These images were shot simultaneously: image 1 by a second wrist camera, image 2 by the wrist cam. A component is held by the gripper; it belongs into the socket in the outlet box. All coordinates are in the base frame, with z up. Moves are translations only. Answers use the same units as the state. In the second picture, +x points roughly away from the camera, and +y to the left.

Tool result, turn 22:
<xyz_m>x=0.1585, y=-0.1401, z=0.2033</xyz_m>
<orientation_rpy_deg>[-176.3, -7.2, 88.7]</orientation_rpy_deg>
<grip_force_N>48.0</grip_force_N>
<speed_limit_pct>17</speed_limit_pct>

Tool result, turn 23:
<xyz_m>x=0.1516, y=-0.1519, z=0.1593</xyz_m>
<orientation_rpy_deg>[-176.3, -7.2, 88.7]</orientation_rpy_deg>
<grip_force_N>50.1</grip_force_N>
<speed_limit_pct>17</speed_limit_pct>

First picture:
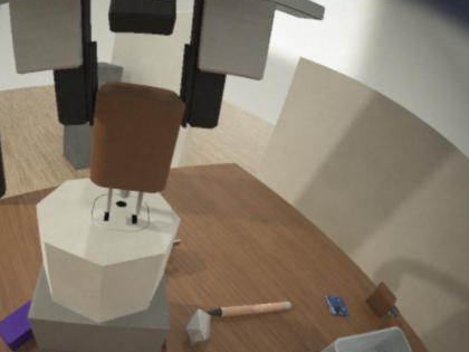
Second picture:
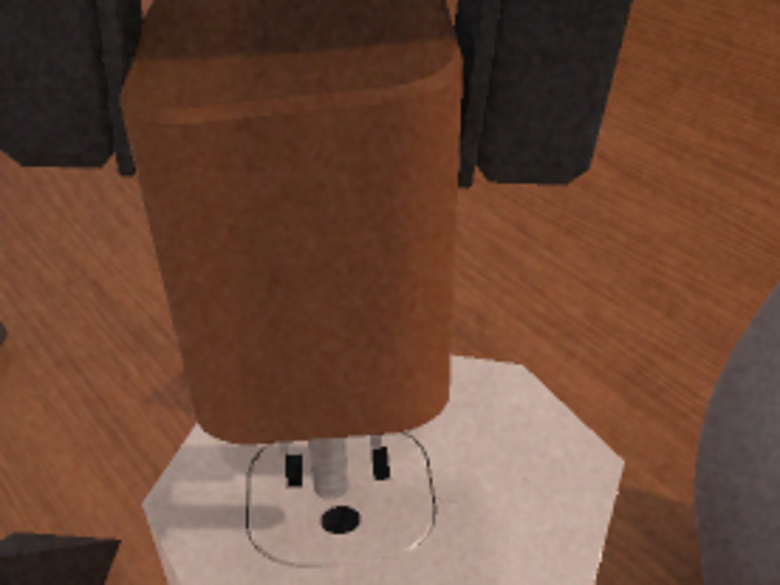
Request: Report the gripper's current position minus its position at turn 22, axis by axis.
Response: x=-0.0069, y=-0.0118, z=-0.0440
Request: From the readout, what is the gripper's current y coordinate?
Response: -0.1519
